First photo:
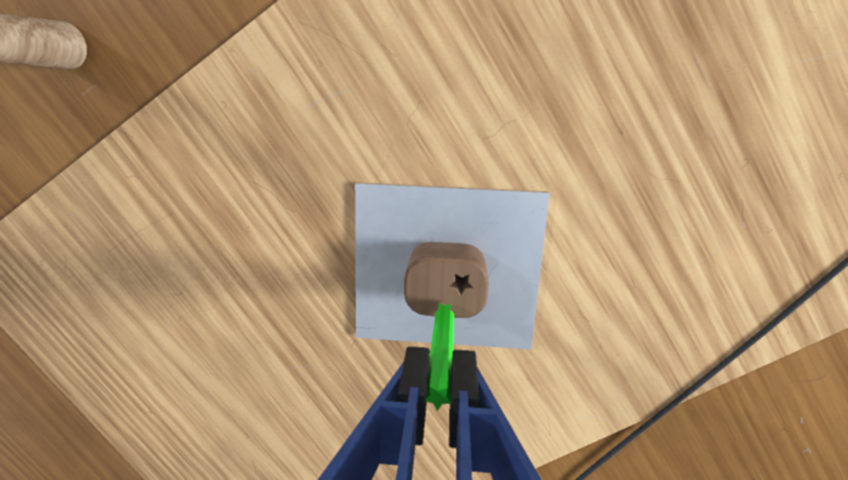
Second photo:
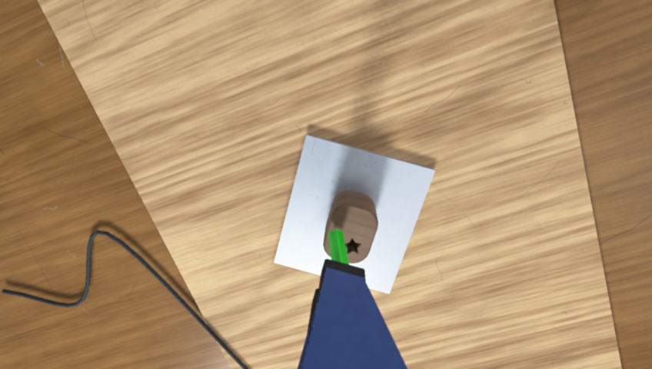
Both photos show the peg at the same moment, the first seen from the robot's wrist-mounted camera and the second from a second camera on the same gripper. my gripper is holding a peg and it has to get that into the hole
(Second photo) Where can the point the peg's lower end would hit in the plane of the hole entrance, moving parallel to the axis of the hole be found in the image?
(335, 231)
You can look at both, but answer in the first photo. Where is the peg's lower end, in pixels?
(444, 310)
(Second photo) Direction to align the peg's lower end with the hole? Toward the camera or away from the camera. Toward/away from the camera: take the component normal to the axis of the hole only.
away
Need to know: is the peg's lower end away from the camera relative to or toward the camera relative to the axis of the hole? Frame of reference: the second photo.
toward
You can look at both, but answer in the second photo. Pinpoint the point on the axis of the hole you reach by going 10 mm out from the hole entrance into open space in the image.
(352, 255)
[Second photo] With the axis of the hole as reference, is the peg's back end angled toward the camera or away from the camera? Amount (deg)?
away, 1°
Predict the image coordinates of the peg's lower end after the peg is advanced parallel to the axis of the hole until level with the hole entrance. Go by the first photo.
(444, 307)
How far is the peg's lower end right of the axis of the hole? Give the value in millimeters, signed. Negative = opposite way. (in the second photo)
-9.1
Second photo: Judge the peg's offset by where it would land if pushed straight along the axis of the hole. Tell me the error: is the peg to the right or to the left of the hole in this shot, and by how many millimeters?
To the left, 9.1 millimeters
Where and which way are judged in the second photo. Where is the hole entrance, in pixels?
(352, 246)
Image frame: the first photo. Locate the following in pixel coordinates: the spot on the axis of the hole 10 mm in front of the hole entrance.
(461, 293)
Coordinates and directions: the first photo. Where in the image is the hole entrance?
(461, 283)
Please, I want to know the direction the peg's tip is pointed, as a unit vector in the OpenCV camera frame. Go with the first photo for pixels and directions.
[0.08, -0.19, 0.98]
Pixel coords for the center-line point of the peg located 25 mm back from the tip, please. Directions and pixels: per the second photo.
(339, 257)
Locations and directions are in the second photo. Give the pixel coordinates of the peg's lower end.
(335, 233)
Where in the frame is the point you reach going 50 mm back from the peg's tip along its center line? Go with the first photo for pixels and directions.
(440, 367)
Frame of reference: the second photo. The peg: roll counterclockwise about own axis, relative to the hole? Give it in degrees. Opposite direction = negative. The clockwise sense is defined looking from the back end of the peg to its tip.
0
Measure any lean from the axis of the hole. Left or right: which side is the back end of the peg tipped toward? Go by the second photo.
Right
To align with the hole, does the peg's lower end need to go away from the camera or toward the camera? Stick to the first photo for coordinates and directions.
toward
